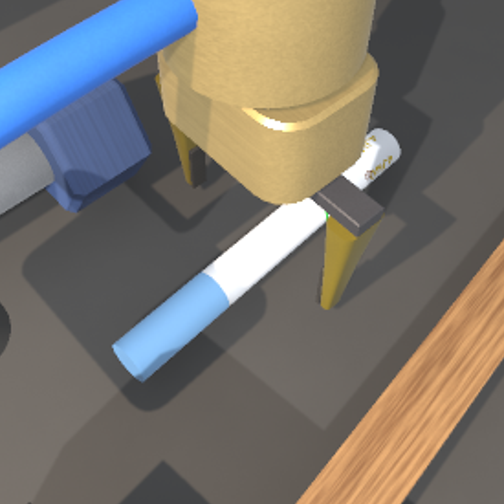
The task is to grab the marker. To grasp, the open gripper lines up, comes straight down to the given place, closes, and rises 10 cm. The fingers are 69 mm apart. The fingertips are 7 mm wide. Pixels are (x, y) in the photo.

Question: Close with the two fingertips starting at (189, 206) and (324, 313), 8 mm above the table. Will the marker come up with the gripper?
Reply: Yes.
